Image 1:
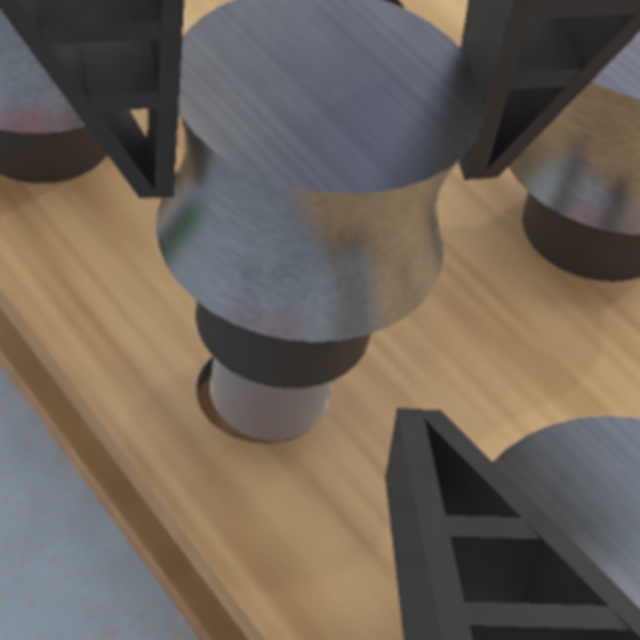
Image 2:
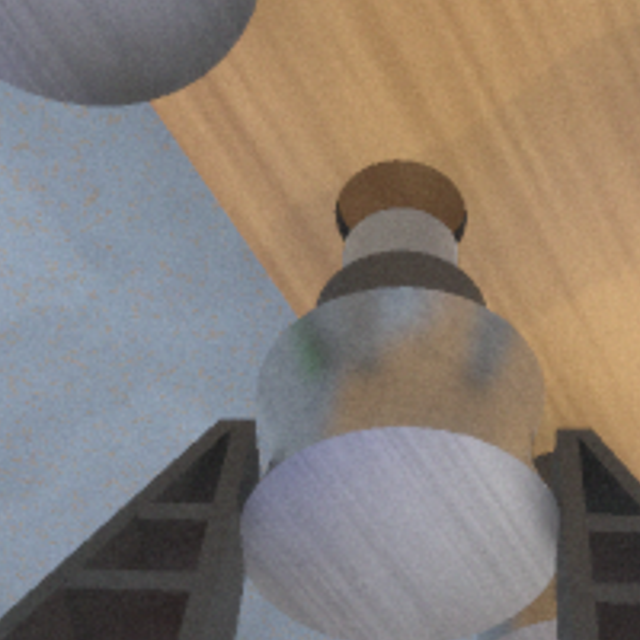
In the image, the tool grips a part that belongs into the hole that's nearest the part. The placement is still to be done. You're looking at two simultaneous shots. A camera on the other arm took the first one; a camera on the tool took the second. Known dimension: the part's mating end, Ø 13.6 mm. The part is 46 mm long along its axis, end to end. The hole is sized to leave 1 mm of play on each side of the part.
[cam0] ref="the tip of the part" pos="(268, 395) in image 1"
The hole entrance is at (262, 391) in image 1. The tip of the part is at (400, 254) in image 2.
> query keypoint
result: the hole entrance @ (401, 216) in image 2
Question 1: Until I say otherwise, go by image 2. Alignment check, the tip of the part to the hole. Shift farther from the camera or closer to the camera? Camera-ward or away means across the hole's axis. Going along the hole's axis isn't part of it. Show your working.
Image 2: tip at (400, 254), hole at (401, 216)
Image 1: tip at (268, 395), hole at (262, 391)
Let g be the gap along the axis, d the offset away from image 2's camera, and s the offset to the right in image 2
s ≈ 0.4 mm
In image 2 it looks 4.3 mm out along the axis: 0.55 g + 0.83 d = 4.3
In image 1 it looks -0.4 mm out along the axis: 0.64 g - 0.76 d + 0.11 s = -0.4
Solving: g = 3.1 mm, d = 3.2 mm
Answer: Closer

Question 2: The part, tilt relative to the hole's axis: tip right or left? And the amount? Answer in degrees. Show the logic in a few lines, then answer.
Tip at (400, 254)
30 mm back along its center line: (401, 427)
If it were straight, that would be at (386, 426)
The difference has a component of 14.8 px right
At about 10.02 px/mm, that's 14.8 / 10.02 = 1.5 mm
Its rear end leans asin(1.5 / 30) = 3° that way, so its tip points left
Answer: 3° left

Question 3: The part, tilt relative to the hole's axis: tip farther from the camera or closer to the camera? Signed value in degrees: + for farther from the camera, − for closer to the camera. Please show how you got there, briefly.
Tip at (400, 254)
30 mm back along its center line: (401, 427)
If it were straight, that would be at (386, 426)
The difference has a component of 0.2 px closer to the camera
At about 7.32 px/mm, that's 0.2 / 7.32 = 0.0 mm
Its rear end leans asin(0.0 / 30) = 0° that way
Answer: 0
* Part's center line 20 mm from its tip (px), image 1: (291, 275)
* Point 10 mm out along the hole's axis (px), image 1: (267, 334)
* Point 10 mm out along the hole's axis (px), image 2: (396, 266)
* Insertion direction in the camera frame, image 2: [0.03, -0.64, 0.77]
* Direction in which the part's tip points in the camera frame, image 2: [-0.02, -0.65, 0.76]
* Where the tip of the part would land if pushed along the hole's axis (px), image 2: (402, 239)
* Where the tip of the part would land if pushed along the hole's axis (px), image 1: (266, 412)

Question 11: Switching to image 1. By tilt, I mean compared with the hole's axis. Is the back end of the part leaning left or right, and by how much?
Right, 3°

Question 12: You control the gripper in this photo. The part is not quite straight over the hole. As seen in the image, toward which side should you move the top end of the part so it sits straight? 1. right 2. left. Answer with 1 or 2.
2
